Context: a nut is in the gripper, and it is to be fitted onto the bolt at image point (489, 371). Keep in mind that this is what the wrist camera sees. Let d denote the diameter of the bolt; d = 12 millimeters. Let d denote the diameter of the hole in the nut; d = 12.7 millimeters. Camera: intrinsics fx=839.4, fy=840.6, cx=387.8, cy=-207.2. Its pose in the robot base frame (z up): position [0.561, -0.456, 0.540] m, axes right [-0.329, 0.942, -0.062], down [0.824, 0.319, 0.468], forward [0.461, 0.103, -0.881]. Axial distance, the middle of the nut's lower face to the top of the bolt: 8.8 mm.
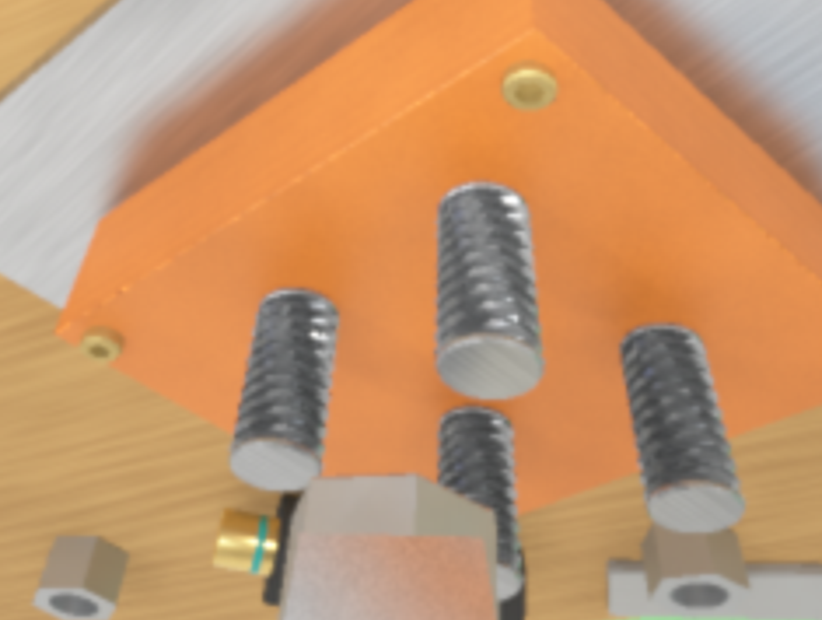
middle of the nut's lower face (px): [391, 512]
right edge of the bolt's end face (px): [543, 374]
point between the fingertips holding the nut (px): [390, 607]
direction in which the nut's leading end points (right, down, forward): [0.08, -0.53, 0.85]
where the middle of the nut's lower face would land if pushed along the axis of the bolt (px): [395, 418]
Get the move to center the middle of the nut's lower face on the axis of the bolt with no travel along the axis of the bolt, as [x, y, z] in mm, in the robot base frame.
[-13.4, 5.9, 0.0]
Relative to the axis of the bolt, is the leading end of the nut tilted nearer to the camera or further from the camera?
nearer
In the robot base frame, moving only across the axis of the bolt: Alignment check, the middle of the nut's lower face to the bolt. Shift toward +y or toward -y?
+y
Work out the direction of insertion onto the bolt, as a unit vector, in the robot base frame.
[0.00, 0.00, -1.00]
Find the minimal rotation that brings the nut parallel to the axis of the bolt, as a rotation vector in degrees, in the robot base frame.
[0, -4, 0]
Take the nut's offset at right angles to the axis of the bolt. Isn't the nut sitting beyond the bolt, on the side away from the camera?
Yes
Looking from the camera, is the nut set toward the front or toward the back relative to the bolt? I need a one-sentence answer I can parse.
It is set toward the back.
